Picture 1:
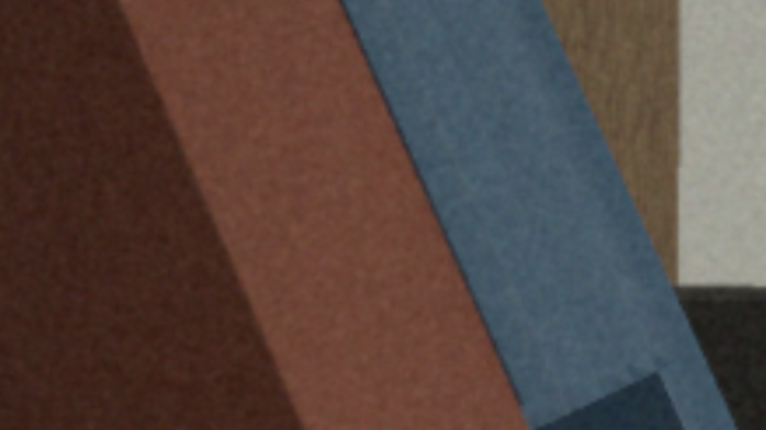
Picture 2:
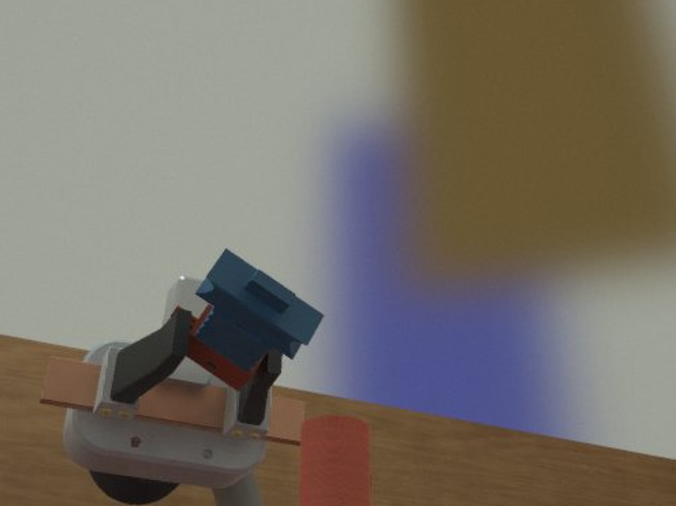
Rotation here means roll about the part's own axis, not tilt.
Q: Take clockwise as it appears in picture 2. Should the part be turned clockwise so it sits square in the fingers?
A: No
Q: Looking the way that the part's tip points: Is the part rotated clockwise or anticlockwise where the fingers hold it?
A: Anticlockwise
